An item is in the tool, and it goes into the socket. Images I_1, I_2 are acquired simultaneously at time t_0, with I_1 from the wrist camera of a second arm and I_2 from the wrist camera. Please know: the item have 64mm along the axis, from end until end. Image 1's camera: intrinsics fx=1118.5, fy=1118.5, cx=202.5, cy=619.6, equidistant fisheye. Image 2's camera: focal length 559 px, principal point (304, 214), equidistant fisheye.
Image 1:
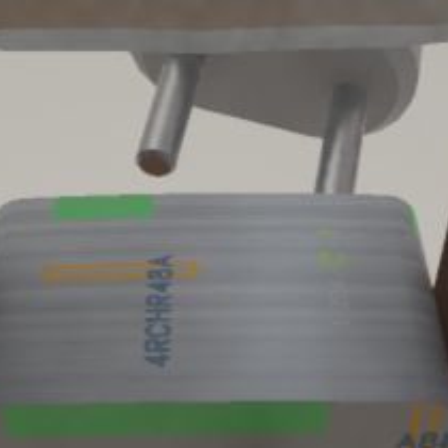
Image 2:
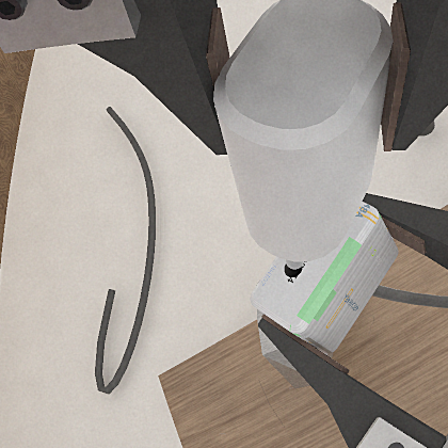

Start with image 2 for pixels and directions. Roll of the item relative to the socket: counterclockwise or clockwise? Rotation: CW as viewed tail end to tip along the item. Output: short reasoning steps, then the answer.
Across its tip, its midline runs from (303, 226) to (319, 232)
Matched to the socket, that would run from (304, 224) to (318, 233)
So it's rolled about 11° counterclockwise
Answer: counterclockwise

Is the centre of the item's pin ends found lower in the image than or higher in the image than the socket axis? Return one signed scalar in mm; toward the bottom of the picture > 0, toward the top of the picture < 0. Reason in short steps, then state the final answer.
Tip at (311, 229), socket at (313, 238)
Gap along the axis ≈ 10.7 mm
Pushed straight in, it lands at (324, 245)
Its miss has a component of 7.8 px toward the bottom of the picture
Scale that way ≈ 3.44 px/mm
Offset = 7.8 / 3.44 = 2.3 mm
Answer: 2.3

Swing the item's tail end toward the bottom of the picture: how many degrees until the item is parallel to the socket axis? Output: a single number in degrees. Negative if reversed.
0

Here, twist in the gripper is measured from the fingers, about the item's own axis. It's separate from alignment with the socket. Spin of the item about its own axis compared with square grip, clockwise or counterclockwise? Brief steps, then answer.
Across its tip, its midline runs from (303, 226) to (319, 232)
Square in the fingers, that would run from (303, 229) to (319, 229)
So it's rolled about 26° clockwise
Answer: clockwise

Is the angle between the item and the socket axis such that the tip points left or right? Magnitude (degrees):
left, 19°
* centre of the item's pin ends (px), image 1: (243, 187)
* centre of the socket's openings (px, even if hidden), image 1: (244, 280)
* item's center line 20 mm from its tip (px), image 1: (272, 60)
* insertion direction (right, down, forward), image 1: [0.00, 0.84, -0.54]
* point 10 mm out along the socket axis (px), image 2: (300, 224)
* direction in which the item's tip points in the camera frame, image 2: [0.02, 0.44, 0.90]
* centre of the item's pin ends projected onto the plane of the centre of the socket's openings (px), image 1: (246, 250)

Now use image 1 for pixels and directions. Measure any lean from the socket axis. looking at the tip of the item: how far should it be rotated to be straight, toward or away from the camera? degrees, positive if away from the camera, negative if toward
-14°

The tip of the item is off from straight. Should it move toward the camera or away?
toward

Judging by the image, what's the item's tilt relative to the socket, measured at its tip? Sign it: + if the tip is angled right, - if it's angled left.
-12°

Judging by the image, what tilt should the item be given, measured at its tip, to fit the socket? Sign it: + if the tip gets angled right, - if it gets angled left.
12°

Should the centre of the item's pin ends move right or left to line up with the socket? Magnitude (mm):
left, 0.3 mm
